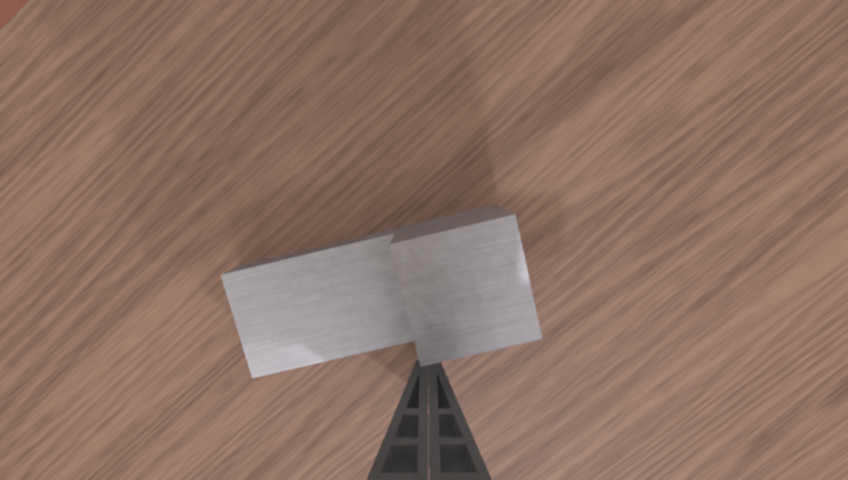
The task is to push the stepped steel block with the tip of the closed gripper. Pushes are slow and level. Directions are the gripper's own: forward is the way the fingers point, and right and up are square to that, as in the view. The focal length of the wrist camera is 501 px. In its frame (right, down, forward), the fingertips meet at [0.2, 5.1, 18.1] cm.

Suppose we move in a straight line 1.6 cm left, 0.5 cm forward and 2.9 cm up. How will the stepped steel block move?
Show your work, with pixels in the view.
The push goes from [428, 381] to [382, 302].
In the view, it goes mostly up.
The center of mass is at [406, 287]. Projected to the push's height, it's at [407, 282].
The push's line passes left of the center of mass.
Pushing up, left of the center of mass, turns it clockwise.
Answer: It slides, and turns clockwise by about 25° (seen from above).

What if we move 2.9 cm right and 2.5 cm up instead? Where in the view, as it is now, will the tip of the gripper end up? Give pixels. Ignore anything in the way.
[511, 319]
